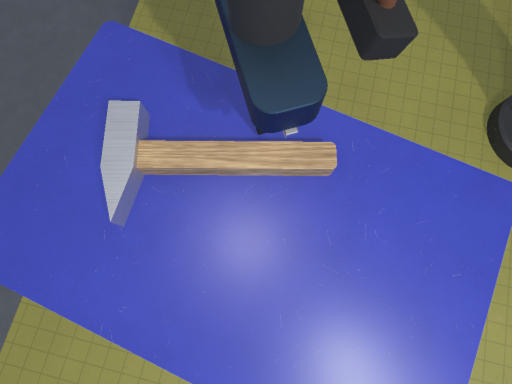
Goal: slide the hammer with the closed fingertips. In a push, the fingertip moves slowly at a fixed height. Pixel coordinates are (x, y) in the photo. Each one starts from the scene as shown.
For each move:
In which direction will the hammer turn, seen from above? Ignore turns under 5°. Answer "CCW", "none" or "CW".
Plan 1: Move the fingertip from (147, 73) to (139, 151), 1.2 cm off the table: none
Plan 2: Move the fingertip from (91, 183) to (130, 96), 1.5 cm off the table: CW
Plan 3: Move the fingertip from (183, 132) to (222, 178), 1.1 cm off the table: CW
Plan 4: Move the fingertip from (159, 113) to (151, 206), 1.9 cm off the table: CW
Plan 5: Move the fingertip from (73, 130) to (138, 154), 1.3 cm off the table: none
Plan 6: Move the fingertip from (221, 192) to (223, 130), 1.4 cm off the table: CCW
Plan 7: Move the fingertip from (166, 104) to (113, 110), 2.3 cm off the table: CCW
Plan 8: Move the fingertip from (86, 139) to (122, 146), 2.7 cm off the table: none
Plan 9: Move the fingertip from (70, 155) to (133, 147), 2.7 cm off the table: none
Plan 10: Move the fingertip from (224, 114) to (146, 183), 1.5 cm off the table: CW
